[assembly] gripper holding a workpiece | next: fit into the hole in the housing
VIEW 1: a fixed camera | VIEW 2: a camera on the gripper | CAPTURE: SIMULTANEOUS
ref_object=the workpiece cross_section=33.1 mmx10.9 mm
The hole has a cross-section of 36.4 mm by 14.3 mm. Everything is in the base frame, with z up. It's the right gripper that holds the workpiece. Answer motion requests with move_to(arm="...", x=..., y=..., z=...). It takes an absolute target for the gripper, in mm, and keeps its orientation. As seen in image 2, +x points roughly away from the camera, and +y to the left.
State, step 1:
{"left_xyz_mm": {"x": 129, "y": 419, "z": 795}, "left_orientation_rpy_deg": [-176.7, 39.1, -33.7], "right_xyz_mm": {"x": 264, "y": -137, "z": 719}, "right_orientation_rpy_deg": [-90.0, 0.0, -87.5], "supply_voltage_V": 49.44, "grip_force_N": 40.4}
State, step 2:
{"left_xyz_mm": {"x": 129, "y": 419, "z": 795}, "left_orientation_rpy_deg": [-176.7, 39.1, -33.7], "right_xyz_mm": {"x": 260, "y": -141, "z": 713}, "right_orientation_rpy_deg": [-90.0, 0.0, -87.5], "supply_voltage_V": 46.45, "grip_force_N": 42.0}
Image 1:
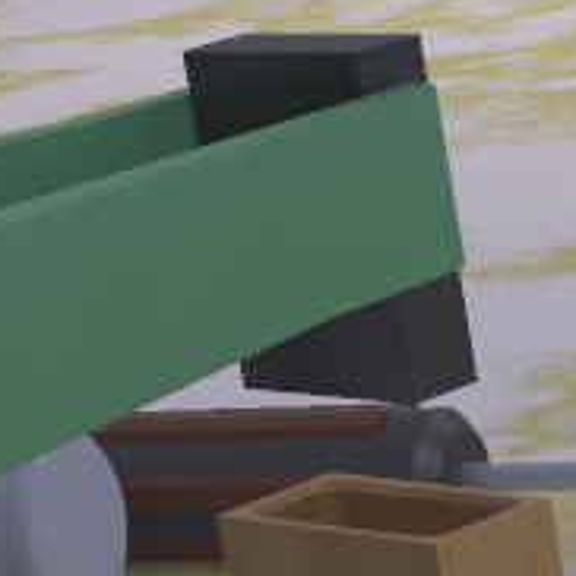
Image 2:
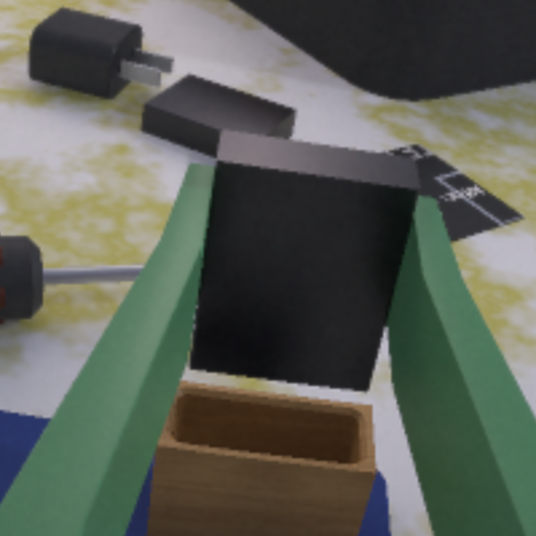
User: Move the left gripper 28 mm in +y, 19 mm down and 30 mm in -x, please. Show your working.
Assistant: Now at {"x": 129, "y": 419, "z": 795}
Move by {"x": -30, "y": 28, "z": -19}
x: 129 - 30 = 99
y: 419 + 28 = 447
z: 795 - 19 = 776
So: move_to(arm="left", x=99, y=447, z=776)

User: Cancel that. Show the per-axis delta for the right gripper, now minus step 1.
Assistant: {"x": -4, "y": -4, "z": -6}

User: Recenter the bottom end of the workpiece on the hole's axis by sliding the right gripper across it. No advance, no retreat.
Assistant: move_to(arm="right", x=260, y=-141, z=713)
